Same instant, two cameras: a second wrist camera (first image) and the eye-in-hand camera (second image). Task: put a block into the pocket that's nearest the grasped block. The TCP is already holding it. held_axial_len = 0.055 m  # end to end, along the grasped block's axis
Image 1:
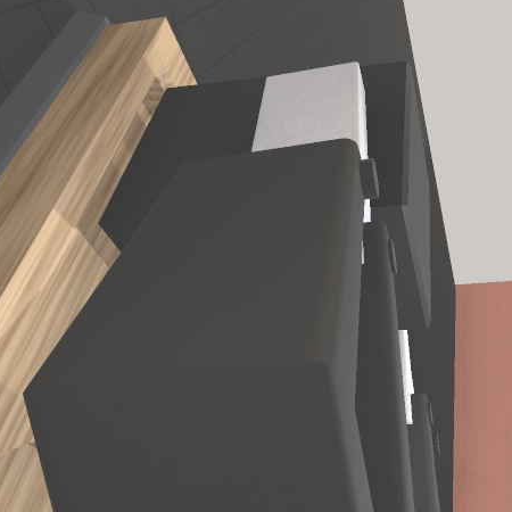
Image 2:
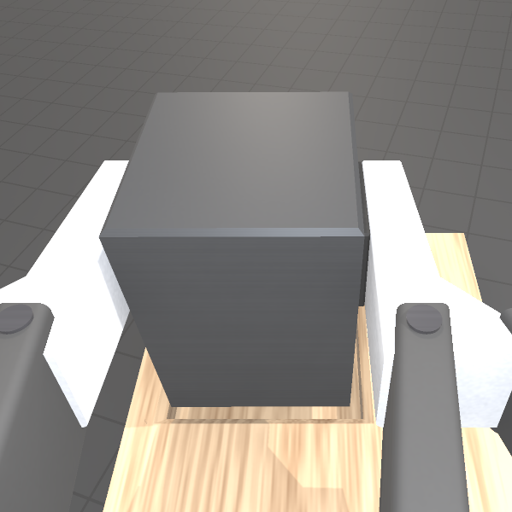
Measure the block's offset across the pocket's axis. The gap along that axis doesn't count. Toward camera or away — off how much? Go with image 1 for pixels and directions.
1.2 mm toward the camera.
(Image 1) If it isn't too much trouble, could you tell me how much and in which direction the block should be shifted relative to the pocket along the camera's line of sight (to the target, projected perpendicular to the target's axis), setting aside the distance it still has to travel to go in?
1.2 mm away from the camera
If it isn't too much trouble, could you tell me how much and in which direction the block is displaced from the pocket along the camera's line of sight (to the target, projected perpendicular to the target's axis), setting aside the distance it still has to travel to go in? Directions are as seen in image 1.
1.2 mm toward the camera
